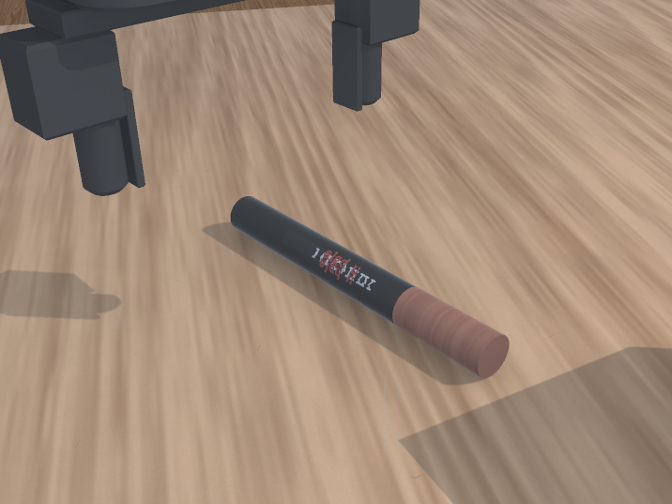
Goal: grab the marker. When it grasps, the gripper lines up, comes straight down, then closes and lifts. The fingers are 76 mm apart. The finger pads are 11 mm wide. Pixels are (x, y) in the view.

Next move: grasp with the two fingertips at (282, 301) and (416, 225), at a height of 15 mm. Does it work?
No
